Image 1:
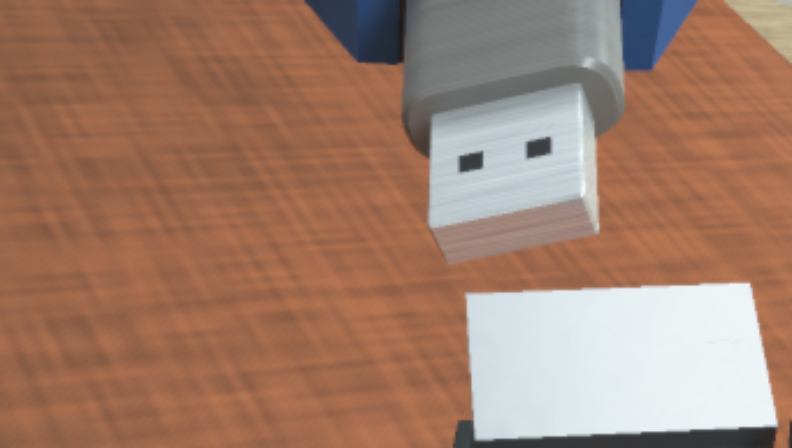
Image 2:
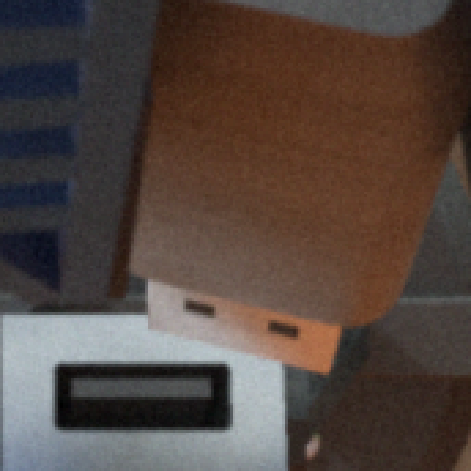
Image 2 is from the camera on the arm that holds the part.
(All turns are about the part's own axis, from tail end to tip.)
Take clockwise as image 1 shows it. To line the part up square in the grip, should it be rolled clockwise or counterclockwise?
clockwise
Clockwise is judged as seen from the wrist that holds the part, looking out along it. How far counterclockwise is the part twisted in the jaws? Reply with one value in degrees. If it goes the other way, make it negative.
-20.7
